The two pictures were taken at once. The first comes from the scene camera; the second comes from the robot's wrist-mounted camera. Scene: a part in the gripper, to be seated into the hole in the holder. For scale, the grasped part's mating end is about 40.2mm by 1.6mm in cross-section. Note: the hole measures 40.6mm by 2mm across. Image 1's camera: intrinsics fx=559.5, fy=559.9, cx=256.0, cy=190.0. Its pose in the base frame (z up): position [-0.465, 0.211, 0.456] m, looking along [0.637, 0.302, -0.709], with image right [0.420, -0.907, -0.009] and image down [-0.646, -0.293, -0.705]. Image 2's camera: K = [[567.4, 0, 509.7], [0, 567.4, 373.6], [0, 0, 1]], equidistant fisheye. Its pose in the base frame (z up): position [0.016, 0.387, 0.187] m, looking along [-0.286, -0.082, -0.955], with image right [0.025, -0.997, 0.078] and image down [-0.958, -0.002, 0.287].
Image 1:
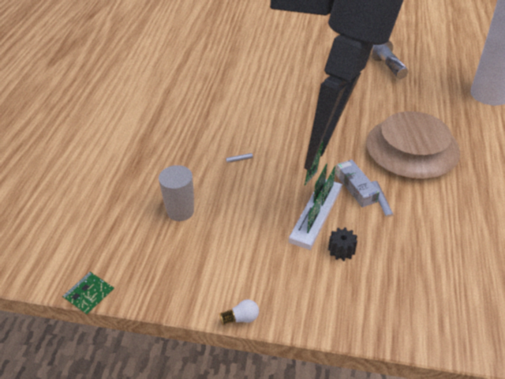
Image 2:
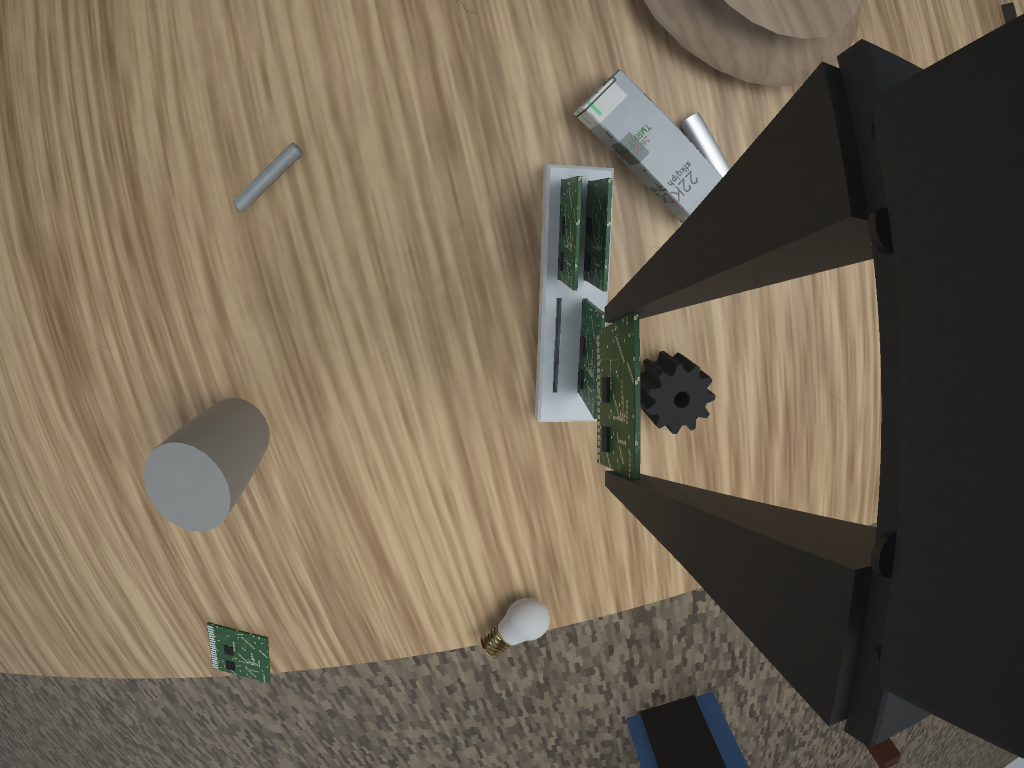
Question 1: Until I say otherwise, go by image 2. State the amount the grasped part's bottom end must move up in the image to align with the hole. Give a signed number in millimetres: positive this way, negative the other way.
-1

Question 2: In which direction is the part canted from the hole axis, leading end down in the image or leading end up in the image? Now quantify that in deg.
Down, 19°

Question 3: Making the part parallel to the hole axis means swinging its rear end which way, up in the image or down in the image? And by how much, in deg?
Down, 19°

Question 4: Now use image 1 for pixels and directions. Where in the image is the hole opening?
[305, 218]

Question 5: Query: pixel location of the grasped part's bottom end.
[310, 178]

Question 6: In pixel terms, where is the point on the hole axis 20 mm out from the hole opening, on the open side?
[306, 207]

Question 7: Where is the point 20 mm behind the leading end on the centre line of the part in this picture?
[314, 162]

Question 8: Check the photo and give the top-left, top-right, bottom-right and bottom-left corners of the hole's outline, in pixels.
[310, 206], [312, 207], [299, 230], [298, 230]

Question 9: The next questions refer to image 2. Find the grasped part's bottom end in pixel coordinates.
[599, 396]

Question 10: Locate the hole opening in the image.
[557, 346]

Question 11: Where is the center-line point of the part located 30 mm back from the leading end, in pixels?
[627, 396]

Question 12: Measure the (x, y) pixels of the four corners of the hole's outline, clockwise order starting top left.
[557, 298], [561, 298], [557, 392], [552, 392]

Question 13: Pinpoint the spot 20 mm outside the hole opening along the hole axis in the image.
[565, 358]

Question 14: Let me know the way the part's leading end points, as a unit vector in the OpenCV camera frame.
[-0.09, 0.04, 1.00]

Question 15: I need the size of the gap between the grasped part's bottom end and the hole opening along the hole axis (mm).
66 mm

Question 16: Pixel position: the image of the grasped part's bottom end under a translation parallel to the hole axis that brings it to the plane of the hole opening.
[563, 345]

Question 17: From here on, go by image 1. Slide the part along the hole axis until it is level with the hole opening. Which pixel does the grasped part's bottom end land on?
[307, 218]

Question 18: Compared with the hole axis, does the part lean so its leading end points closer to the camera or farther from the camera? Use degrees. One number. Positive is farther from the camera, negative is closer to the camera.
-18

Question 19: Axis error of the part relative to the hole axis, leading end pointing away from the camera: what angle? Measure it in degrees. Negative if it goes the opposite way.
-18

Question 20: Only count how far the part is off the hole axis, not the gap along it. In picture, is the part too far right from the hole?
Yes

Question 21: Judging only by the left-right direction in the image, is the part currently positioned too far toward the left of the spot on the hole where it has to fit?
No
